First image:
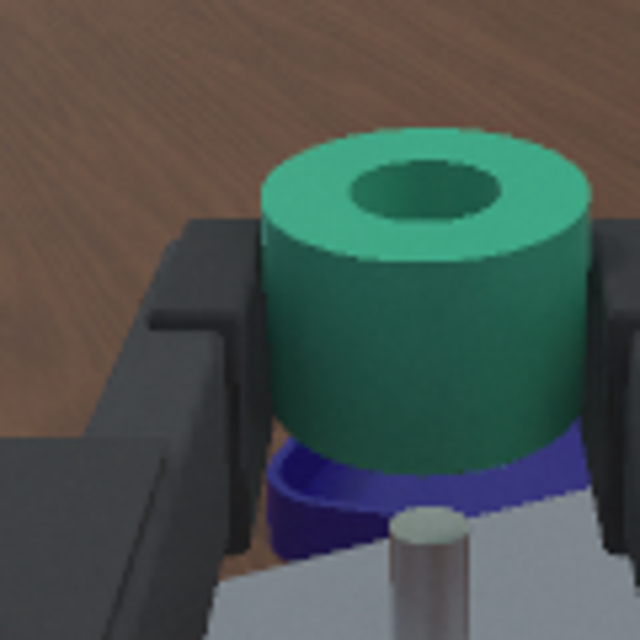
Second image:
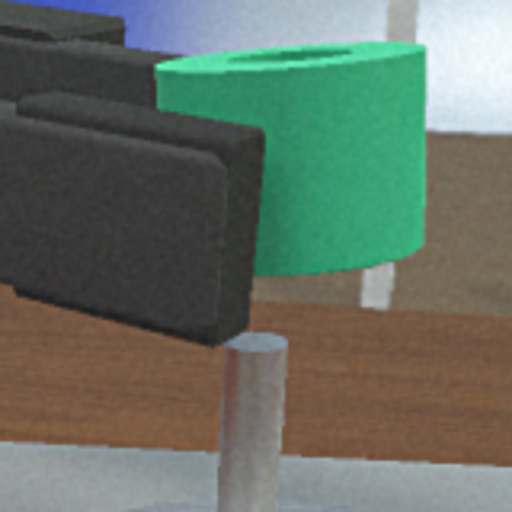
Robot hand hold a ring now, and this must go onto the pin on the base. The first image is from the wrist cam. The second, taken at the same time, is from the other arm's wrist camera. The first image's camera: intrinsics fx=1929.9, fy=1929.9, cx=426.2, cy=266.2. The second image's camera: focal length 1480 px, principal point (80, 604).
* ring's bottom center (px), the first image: (427, 394)
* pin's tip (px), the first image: (430, 525)
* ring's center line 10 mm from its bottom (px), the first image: (426, 289)
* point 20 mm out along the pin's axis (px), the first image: (429, 308)
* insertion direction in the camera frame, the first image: [0.00, 0.94, 0.35]
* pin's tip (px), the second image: (255, 341)
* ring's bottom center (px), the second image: (293, 249)
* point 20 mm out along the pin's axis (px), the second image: (266, 153)
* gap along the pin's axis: 10.6 mm
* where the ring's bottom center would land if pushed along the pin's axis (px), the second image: (286, 347)
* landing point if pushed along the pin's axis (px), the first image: (428, 505)

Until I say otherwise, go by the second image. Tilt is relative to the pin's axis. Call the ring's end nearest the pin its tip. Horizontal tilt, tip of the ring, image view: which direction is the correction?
Left

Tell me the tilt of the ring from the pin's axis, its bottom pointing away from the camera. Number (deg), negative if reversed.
-3

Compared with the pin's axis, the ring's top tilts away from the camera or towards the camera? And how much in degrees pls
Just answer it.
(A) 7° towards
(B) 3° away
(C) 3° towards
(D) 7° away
B

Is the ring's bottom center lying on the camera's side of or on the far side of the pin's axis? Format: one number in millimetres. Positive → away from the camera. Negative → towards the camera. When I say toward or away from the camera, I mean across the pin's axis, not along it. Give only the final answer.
-1.6

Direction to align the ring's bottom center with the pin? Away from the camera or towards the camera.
away

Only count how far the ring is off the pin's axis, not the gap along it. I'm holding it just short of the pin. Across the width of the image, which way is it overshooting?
To the right.
